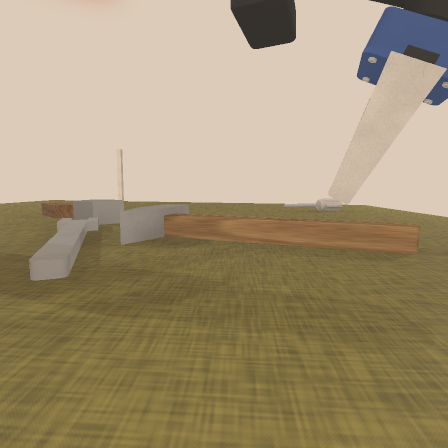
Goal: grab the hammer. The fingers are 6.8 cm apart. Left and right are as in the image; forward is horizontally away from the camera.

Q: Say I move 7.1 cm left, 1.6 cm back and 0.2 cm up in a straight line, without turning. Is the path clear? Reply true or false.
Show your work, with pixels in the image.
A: Path of the gripper's tip: (336, 198) to (239, 194)
Height above the table: 3.5 cm to 3.7 cm
Nothing is in the way.
Answer: true
